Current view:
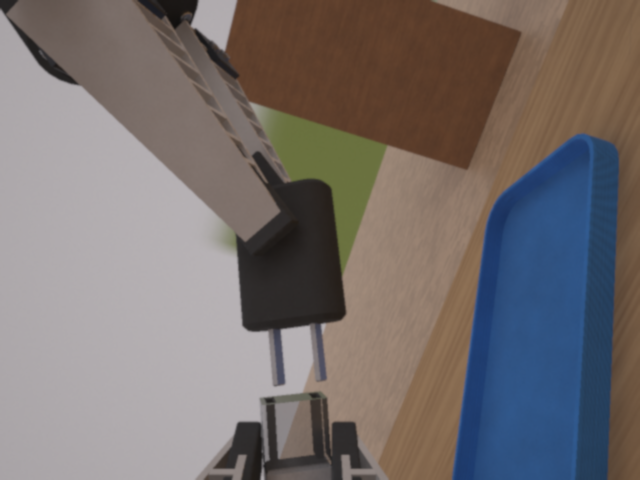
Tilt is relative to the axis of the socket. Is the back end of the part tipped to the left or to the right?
left
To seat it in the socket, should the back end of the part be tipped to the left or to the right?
right
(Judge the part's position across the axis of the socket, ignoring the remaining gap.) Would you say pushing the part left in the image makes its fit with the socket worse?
No
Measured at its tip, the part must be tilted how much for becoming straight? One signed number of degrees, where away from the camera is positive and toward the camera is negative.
+10°
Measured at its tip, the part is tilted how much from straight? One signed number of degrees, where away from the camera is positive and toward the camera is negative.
-10°
